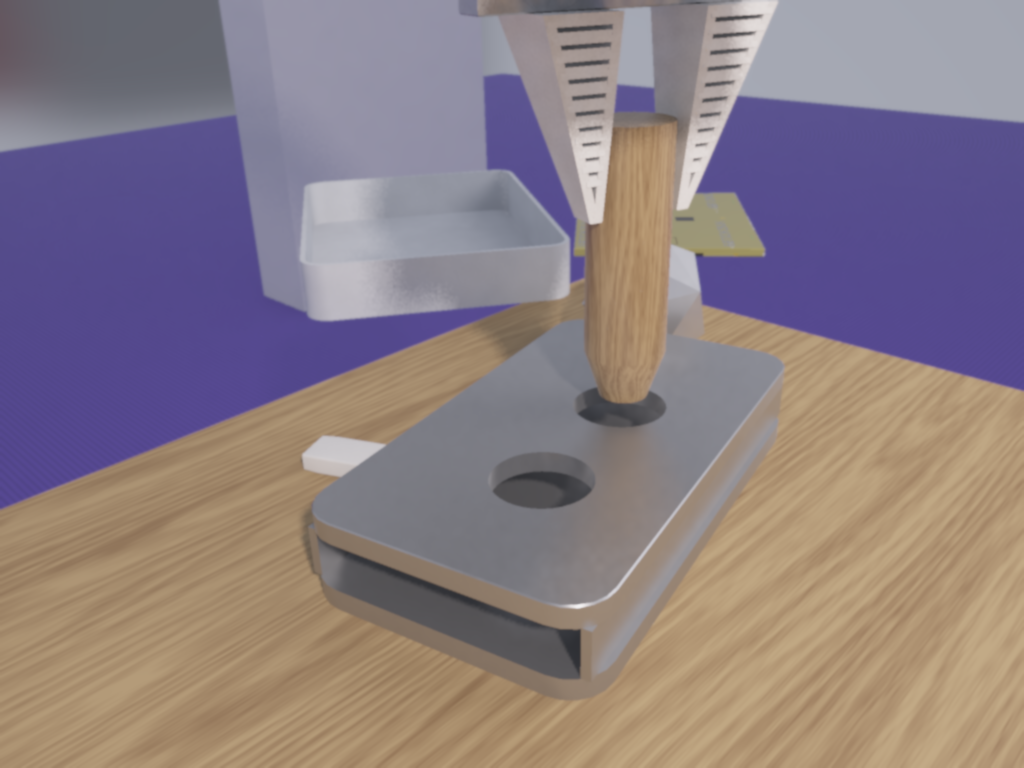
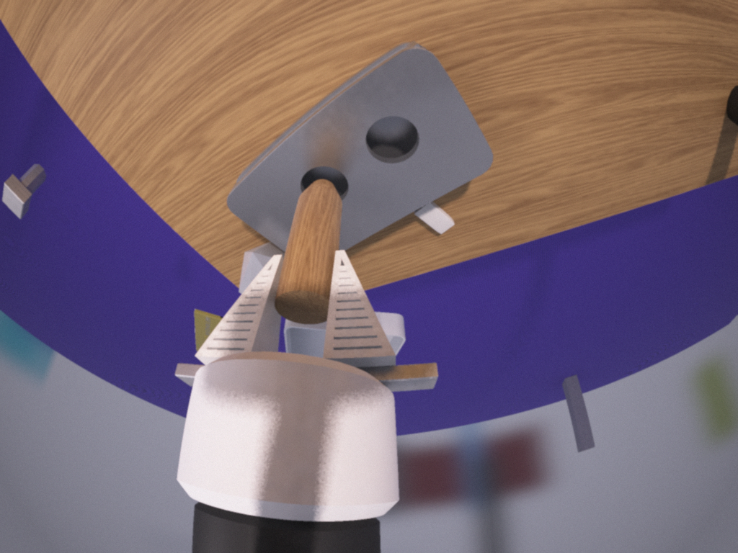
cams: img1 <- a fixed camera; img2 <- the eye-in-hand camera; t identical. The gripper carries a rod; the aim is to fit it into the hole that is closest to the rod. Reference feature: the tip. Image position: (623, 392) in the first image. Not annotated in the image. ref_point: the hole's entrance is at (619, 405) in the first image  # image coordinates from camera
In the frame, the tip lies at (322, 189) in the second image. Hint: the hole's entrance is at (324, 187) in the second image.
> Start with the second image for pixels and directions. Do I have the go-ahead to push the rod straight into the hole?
Yes. It's lined up and straight, so guide it straight in.
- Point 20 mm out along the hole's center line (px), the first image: (620, 352)
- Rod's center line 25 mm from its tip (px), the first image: (625, 324)
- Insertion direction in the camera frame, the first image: [0.03, 0.90, 0.43]
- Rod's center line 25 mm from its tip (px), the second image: (318, 213)
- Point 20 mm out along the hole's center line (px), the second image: (321, 205)
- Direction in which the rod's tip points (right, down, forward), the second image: [-0.02, -0.77, 0.64]
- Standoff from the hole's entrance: 5.5 mm
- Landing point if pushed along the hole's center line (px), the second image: (323, 185)
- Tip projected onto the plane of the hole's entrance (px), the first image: (622, 406)
